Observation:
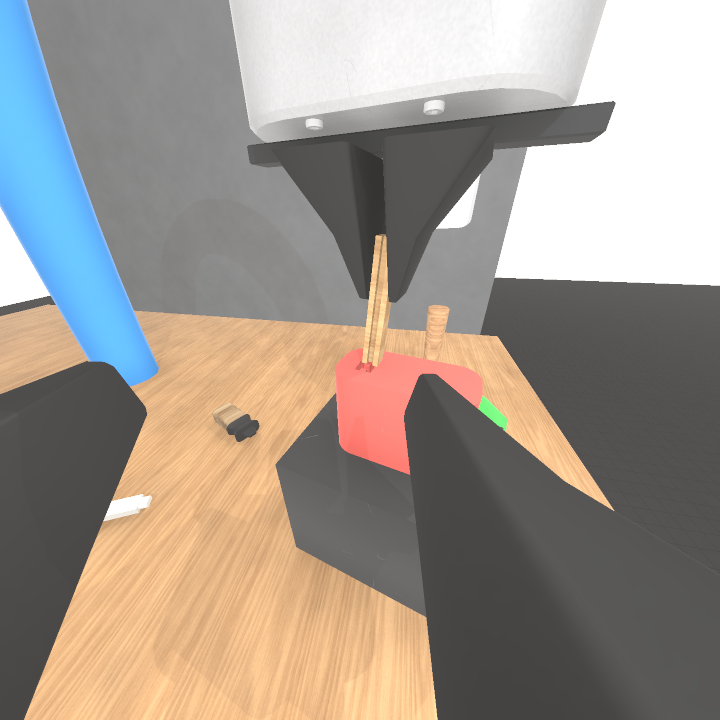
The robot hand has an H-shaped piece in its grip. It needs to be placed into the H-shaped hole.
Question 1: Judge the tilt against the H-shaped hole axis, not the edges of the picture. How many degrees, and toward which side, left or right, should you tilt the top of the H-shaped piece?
5.2 degrees, left

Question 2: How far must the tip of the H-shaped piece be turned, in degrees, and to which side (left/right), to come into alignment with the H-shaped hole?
5.2 degrees, right

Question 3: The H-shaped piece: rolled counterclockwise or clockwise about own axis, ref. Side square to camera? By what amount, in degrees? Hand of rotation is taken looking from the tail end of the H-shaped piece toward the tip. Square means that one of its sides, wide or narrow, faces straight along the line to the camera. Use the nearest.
Unclear from this view: probably between 37.0° clockwise and 9.0° clockwise. A closer look or another angle would help.

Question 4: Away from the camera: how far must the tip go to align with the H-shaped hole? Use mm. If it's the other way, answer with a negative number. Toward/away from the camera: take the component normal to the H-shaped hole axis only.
-4

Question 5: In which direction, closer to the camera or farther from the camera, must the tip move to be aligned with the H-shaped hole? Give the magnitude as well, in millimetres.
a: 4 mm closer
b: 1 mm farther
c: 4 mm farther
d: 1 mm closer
a

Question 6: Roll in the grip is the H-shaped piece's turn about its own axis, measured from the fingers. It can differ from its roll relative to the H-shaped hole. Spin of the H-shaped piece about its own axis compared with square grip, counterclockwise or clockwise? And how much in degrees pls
Hard to tell from this view: somewhere between 6.0° clockwise and 22.0° counterclockwise. A closer look or another angle would help.

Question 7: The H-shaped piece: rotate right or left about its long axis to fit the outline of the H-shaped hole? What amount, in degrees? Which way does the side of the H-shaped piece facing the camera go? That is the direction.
Can't tell exactly from this view: probably between 11.0° left and 17.0° right. A closer look or another angle would help.

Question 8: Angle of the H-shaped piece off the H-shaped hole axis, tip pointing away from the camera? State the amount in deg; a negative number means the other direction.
2.1
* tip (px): (372, 360)
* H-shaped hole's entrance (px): (365, 366)
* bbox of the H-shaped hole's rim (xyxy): [354, 361, 376, 372]
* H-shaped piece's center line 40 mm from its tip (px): (383, 279)
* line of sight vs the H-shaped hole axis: 58.6°
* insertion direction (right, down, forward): [0.00, 0.87, 0.50]

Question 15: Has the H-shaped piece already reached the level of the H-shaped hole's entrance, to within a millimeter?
yes
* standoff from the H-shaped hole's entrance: 1 mm
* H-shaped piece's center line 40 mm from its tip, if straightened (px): (374, 278)
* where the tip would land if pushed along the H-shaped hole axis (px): (372, 362)
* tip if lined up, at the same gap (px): (365, 365)
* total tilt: 5.6°
